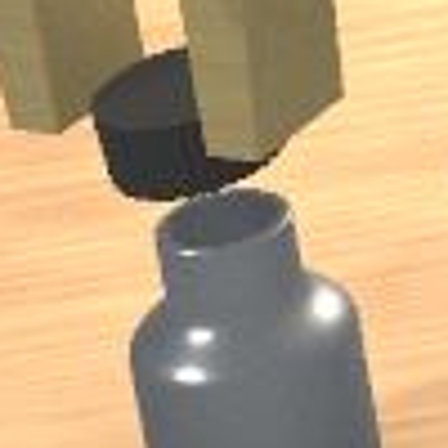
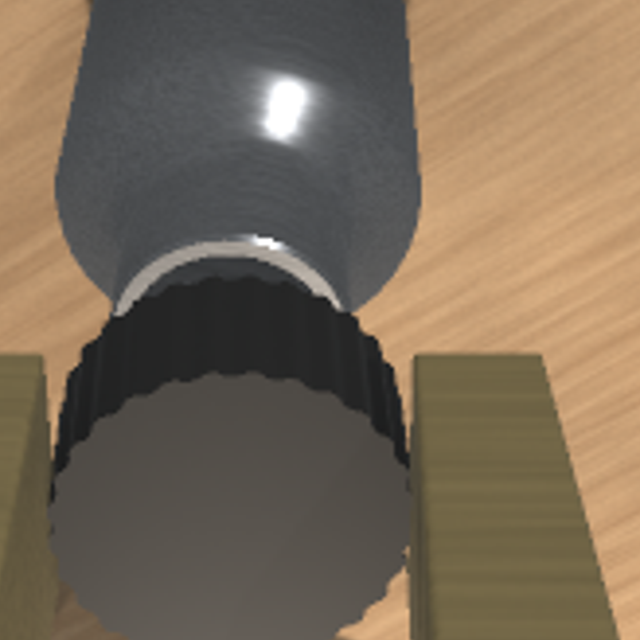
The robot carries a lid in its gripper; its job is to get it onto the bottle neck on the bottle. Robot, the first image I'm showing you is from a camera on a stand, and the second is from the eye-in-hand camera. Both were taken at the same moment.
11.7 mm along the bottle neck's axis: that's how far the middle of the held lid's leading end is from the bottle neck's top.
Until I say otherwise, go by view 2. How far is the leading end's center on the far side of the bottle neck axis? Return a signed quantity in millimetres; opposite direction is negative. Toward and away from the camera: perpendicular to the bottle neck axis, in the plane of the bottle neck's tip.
-1.5
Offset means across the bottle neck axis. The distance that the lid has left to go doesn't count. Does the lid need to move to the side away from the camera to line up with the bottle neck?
Yes
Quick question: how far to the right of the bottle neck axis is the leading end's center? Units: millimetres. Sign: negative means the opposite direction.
0.6
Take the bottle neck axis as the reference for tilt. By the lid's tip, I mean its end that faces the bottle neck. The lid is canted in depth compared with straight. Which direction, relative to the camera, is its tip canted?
Away from the camera
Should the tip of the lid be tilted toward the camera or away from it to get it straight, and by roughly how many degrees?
Toward the camera, 4.5°
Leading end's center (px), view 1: (200, 153)
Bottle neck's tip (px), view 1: (222, 219)
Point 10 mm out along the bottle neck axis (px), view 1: (211, 160)
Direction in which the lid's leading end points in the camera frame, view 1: [0.23, 0.93, 0.28]
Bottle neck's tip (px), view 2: (229, 334)
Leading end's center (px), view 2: (231, 418)
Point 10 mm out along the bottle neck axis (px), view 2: (224, 416)
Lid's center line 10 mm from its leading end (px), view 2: (232, 505)
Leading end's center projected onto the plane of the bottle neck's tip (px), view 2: (237, 321)
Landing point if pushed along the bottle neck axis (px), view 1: (213, 223)
